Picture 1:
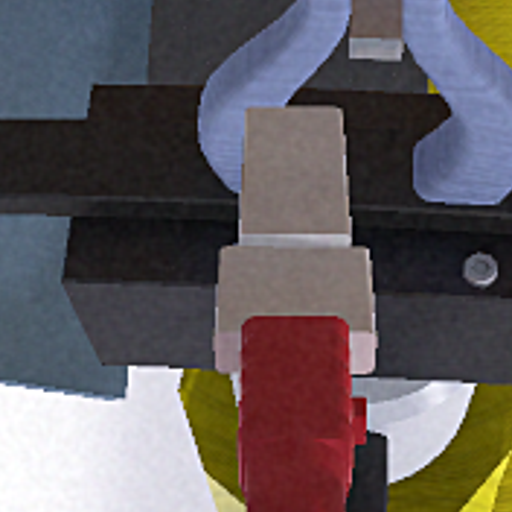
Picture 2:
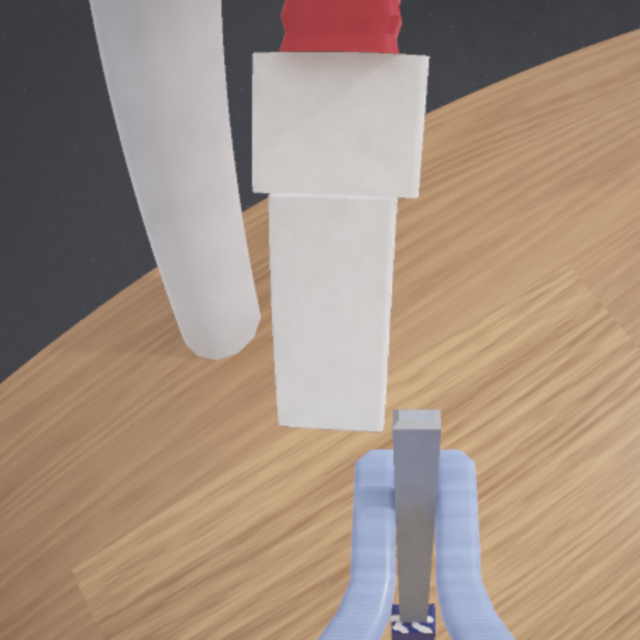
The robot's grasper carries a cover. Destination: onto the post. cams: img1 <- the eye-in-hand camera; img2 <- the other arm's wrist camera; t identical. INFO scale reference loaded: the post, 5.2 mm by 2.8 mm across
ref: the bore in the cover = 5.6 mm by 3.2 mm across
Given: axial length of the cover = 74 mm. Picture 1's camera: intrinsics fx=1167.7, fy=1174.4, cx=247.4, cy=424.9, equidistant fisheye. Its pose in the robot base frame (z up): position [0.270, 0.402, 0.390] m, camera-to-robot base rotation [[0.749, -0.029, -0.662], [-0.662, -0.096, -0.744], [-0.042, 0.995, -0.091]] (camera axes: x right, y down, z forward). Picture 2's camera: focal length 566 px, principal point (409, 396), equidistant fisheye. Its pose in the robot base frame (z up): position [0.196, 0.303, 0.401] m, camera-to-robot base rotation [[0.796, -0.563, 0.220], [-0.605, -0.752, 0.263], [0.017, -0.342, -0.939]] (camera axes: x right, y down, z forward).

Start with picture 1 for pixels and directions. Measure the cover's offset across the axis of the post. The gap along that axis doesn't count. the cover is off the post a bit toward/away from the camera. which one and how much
away, 5.4 mm
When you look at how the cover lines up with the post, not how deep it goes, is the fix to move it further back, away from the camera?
No
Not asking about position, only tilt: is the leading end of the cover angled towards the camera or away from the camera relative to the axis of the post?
Away
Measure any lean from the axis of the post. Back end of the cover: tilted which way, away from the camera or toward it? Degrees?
Toward the camera, 14.6°
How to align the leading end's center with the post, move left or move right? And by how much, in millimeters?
Right, 7.6 mm
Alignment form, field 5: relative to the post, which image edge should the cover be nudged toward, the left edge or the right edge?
Right edge
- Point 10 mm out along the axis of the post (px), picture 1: (374, 128)
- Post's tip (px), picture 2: (416, 415)
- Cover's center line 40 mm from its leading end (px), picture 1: (295, 442)
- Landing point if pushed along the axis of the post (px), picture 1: (297, 88)
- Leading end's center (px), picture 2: (334, 409)
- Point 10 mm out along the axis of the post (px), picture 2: (417, 344)
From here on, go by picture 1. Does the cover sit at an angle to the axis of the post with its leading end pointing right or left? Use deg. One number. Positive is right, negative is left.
-3.5
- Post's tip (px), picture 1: (375, 53)
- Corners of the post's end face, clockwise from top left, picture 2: (399, 410), (434, 410), (434, 420), (398, 420)
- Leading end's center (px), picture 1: (293, 135)
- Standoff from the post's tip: 6.6 mm
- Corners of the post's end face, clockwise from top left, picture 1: (356, 47), (395, 49), (394, 59), (356, 58)
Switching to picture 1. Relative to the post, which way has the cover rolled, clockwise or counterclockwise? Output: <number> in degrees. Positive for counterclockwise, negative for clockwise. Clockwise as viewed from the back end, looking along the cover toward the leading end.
-0.7
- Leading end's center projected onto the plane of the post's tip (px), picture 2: (340, 453)
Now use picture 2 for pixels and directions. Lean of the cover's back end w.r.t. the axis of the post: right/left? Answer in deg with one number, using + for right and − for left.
+5.0
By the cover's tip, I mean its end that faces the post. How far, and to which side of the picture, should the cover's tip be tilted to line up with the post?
5.0° to the right
